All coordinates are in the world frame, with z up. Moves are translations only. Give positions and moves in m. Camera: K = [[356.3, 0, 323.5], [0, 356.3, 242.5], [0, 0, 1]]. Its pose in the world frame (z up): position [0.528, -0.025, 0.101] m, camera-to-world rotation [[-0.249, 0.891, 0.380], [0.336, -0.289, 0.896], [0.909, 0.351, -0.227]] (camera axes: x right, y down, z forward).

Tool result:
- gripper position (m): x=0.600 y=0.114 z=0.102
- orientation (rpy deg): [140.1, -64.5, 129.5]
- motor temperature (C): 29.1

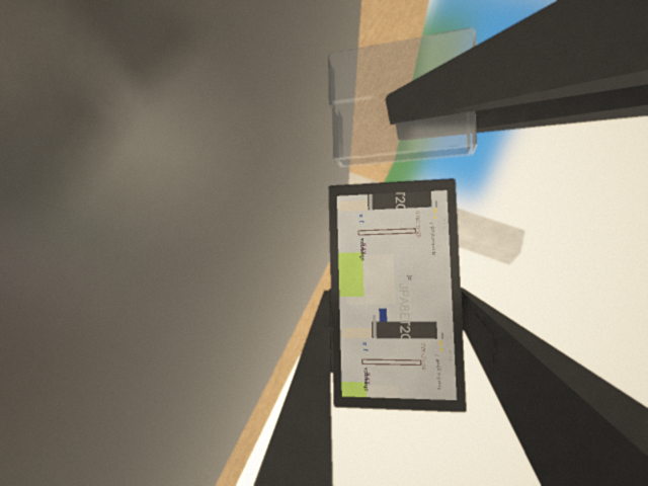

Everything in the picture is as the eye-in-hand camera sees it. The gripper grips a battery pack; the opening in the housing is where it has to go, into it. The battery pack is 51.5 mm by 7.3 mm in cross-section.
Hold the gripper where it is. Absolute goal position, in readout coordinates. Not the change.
x=0.600 y=0.114 z=0.102
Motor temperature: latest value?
29.1 C
